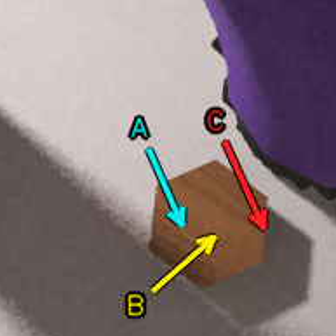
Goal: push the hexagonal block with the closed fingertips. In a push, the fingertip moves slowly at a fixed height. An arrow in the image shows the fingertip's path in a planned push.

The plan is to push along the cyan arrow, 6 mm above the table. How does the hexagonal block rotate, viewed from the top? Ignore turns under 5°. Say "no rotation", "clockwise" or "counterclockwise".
counterclockwise
